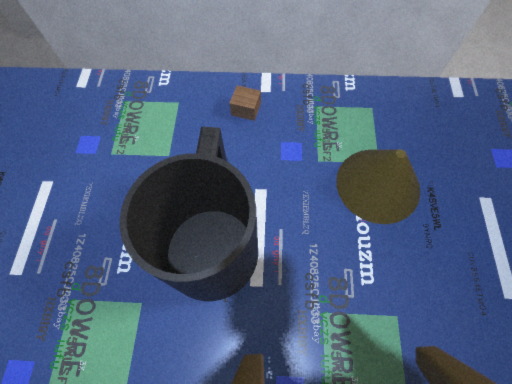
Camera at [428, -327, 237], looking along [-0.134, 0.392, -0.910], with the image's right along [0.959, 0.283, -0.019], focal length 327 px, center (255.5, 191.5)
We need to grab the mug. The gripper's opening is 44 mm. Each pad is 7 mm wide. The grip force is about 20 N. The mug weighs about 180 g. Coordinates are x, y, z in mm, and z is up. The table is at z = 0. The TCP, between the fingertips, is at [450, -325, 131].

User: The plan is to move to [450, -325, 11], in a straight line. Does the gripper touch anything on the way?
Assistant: No.
